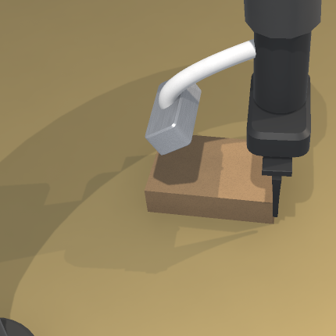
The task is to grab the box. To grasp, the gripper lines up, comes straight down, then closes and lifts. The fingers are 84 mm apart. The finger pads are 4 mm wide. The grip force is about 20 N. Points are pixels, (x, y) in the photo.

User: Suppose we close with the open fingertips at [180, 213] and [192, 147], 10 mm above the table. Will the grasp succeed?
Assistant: Yes.
